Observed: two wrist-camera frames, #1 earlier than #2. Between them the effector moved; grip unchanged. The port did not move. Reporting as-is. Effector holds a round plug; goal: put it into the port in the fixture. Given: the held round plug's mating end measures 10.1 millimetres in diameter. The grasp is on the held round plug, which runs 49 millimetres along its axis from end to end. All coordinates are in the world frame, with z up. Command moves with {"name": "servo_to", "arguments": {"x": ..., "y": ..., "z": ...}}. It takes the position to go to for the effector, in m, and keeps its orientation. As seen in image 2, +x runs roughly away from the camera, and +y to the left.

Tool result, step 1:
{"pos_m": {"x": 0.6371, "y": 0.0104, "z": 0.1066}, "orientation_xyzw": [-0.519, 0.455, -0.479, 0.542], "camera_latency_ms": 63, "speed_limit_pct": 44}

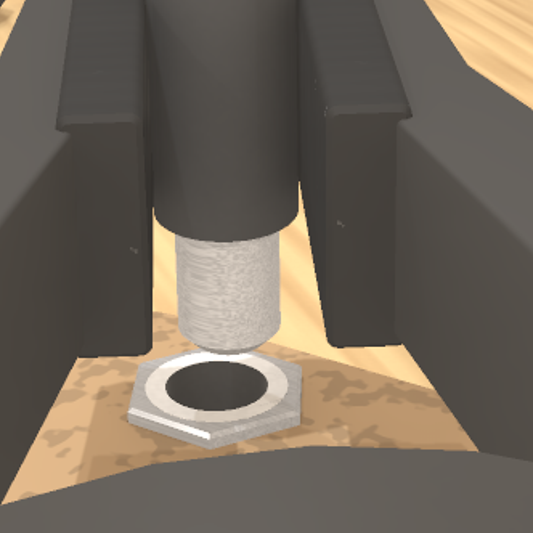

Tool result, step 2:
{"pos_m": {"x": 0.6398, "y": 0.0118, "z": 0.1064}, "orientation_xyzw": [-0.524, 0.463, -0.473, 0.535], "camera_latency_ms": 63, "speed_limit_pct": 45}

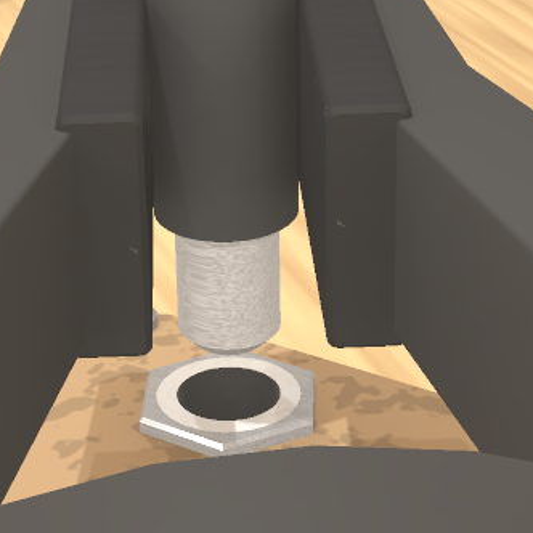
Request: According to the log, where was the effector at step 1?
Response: {"x": 0.6371, "y": 0.0104, "z": 0.1066}
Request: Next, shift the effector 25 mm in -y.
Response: {"name": "servo_to", "arguments": {"x": 0.6398, "y": -0.0132, "z": 0.1064}}
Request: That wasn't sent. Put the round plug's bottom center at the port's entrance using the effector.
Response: {"name": "servo_to", "arguments": {"x": 0.6408, "y": 0.0122, "z": 0.0994}}
